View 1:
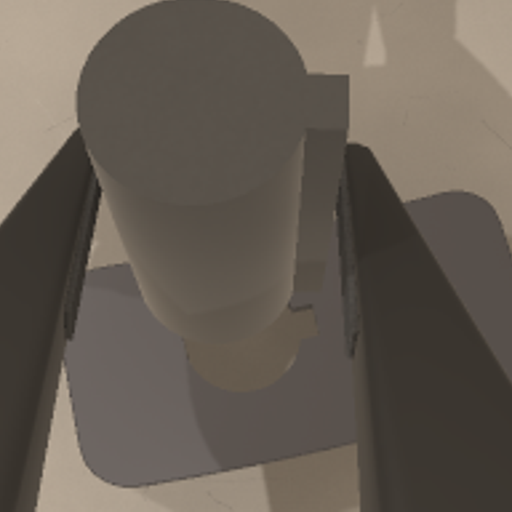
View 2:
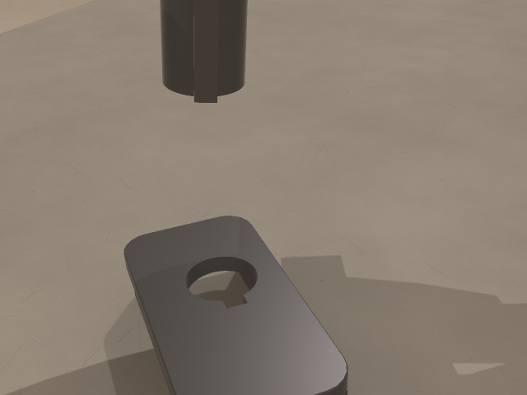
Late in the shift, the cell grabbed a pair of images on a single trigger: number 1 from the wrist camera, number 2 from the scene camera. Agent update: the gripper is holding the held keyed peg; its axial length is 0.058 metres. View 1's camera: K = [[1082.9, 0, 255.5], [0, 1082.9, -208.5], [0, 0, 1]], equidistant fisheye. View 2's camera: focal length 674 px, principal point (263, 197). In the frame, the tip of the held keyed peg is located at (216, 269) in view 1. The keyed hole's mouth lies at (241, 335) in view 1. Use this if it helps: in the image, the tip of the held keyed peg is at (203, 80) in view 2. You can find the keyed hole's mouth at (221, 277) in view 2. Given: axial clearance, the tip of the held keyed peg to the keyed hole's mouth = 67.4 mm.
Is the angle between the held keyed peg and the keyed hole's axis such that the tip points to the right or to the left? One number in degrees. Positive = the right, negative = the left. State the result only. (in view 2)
-5

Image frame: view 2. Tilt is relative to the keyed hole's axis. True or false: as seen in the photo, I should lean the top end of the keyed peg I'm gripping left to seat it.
True

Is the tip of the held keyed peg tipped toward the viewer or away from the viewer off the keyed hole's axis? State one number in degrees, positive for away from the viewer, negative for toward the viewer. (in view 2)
1

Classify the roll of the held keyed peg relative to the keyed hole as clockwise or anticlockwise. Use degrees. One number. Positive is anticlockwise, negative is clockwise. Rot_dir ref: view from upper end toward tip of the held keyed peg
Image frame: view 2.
-15

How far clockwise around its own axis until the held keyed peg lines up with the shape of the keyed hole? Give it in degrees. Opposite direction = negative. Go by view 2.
-15
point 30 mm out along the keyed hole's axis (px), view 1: (233, 311)
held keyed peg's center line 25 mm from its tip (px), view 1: (208, 211)
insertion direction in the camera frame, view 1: [0.03, 0.60, 0.80]
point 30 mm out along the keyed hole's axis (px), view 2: (214, 198)
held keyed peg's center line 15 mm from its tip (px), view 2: (203, 27)
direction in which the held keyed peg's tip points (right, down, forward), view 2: [-0.05, 0.85, 0.52]
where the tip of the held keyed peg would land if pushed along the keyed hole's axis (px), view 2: (221, 277)
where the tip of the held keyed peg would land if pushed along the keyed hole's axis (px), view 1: (239, 336)
